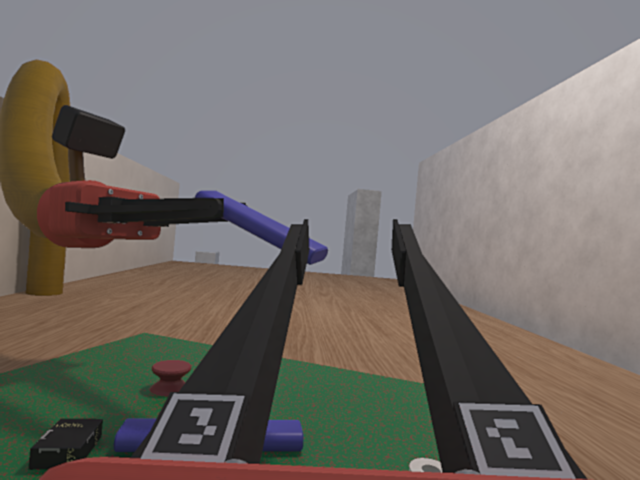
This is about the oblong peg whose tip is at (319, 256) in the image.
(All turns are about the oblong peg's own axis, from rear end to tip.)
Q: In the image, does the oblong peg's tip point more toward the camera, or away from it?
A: toward
